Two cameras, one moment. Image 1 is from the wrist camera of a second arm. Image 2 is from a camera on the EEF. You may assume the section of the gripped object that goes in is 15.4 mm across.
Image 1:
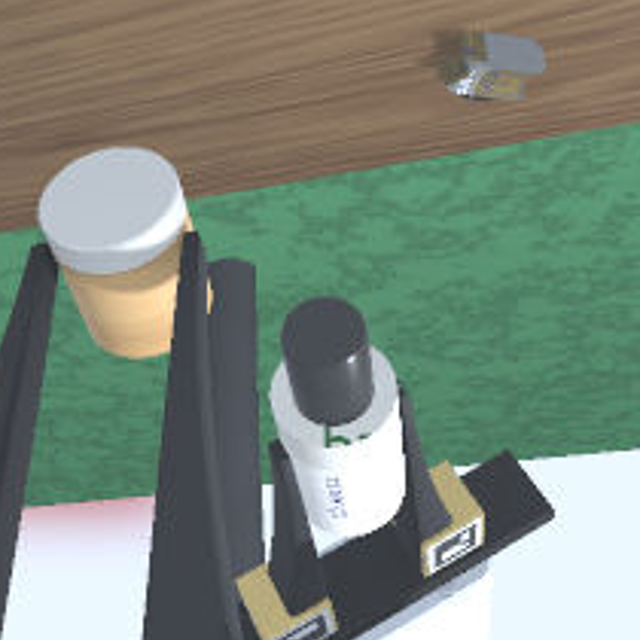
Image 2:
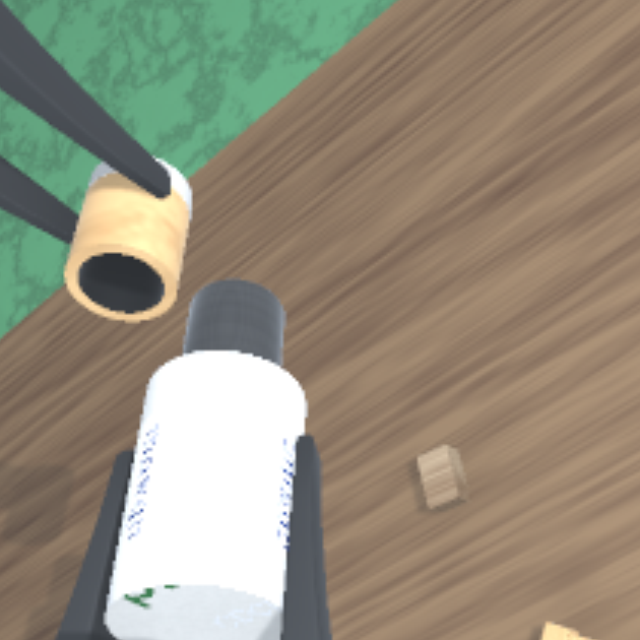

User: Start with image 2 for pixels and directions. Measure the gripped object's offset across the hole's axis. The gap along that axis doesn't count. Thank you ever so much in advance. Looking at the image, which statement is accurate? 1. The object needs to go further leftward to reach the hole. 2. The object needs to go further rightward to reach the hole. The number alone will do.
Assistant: 1
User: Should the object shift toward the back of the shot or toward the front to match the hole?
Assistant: Toward the back
